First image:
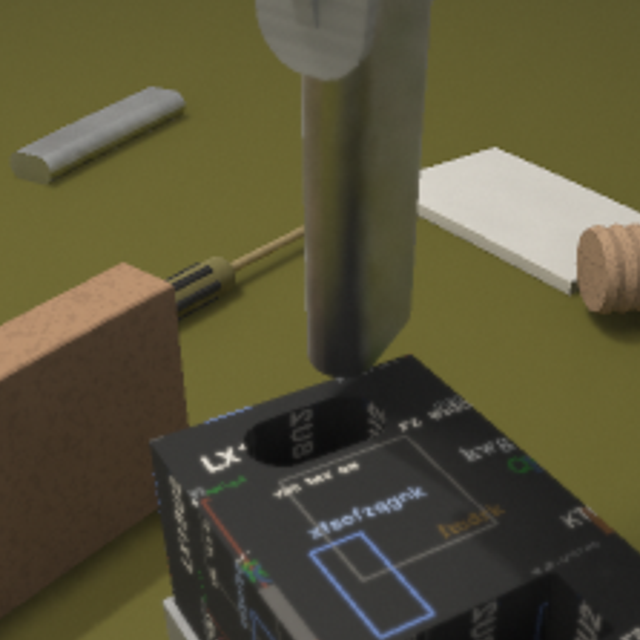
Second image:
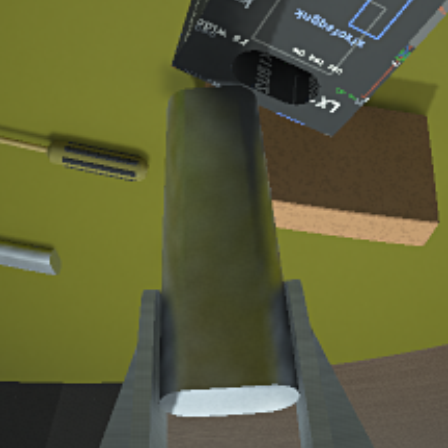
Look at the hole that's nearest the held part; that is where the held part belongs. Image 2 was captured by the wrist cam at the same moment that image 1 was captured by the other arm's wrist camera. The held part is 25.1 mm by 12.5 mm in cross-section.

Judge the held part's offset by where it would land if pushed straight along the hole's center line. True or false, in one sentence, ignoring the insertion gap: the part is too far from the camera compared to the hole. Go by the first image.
True, it is too far from the camera.
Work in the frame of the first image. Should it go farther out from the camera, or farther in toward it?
Farther in toward the camera, 15 mm.
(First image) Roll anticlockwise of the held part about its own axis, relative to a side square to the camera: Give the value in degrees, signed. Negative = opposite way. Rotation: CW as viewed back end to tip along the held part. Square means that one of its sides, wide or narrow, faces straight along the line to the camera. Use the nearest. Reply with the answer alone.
-30
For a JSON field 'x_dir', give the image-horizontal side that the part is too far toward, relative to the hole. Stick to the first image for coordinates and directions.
right
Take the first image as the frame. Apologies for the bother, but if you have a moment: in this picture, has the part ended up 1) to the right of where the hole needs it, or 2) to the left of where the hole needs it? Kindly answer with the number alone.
1
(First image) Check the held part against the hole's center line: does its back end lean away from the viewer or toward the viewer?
toward
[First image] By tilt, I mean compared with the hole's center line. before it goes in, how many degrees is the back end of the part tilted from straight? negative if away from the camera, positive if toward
+13°
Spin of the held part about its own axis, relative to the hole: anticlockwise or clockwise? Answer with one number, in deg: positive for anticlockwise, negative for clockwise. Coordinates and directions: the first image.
29
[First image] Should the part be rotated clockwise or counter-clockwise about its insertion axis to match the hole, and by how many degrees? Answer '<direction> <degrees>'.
clockwise 29
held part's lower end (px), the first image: [360, 331]
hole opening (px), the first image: [316, 429]
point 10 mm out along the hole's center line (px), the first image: [314, 383]
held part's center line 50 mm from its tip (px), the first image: [365, 99]
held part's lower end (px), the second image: [212, 104]
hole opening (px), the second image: [276, 78]
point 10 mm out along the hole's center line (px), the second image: [273, 103]
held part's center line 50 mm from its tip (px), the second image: [220, 247]
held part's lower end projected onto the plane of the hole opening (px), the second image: [218, 77]
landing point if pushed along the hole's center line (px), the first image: [360, 382]
